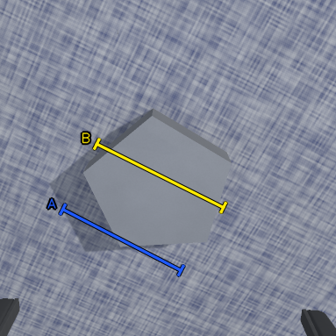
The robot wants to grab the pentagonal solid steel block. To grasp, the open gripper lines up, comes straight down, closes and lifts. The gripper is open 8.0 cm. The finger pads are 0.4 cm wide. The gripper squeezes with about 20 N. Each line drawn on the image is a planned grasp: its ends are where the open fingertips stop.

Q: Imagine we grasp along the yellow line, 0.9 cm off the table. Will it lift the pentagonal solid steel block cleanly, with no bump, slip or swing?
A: Yes.
